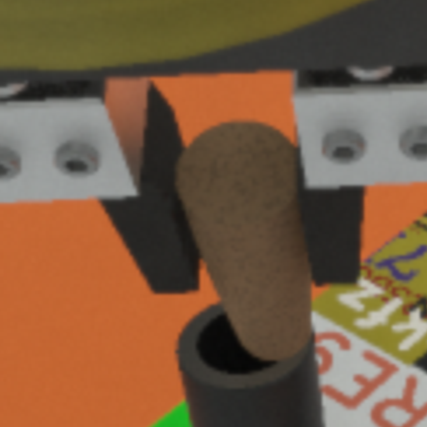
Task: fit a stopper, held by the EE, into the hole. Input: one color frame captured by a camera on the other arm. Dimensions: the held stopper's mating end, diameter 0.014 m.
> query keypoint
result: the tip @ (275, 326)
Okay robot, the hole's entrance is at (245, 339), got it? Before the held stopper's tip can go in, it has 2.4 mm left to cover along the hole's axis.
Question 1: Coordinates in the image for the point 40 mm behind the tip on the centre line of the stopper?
(242, 187)
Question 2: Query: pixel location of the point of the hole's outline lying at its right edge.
(293, 331)
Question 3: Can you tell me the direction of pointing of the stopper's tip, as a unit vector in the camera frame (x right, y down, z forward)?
[-0.02, 0.51, 0.86]
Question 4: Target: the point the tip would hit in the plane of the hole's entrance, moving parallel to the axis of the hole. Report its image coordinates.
(276, 338)
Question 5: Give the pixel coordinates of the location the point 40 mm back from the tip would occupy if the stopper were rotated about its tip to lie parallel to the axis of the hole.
(243, 100)
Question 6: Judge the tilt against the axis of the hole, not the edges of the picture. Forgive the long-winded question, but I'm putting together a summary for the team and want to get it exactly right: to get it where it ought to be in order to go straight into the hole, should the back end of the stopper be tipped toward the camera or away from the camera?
Away
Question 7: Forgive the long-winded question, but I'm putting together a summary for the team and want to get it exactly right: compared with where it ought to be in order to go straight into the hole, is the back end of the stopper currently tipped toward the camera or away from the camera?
Toward
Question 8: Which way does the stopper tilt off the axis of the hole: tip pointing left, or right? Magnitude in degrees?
right, 2.6 degrees
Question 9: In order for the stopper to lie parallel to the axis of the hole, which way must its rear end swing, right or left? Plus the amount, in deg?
right, 2.6 degrees
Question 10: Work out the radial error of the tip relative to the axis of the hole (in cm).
0.47 cm
